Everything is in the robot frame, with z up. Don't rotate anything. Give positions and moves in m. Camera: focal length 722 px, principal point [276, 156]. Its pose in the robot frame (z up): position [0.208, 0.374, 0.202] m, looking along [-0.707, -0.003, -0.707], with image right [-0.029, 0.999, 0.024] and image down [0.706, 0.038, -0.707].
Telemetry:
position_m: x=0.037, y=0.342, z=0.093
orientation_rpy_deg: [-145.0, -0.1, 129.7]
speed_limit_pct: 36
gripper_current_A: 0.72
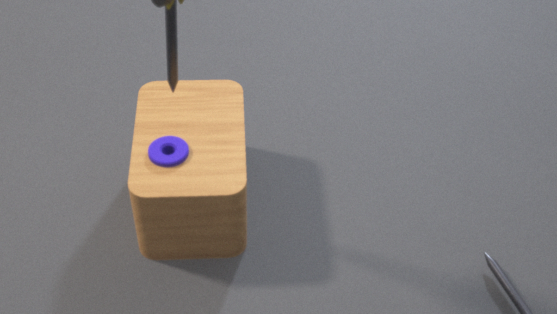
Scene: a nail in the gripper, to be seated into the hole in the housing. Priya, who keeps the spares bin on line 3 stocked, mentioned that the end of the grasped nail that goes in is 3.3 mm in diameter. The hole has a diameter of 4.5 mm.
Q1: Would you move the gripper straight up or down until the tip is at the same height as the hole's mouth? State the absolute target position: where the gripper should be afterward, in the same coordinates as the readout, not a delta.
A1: x=0.037, y=0.342, z=0.071

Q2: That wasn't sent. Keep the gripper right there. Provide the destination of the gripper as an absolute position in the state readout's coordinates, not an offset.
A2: x=0.037, y=0.342, z=0.093
